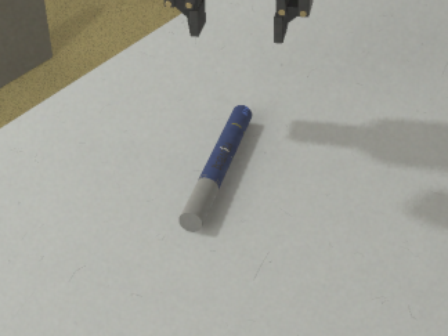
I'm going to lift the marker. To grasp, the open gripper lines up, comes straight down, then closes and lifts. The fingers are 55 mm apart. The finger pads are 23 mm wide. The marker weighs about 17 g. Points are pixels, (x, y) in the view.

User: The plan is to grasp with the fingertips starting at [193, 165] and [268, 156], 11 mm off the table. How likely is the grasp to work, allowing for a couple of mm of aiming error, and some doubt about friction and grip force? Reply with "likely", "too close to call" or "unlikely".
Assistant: too close to call
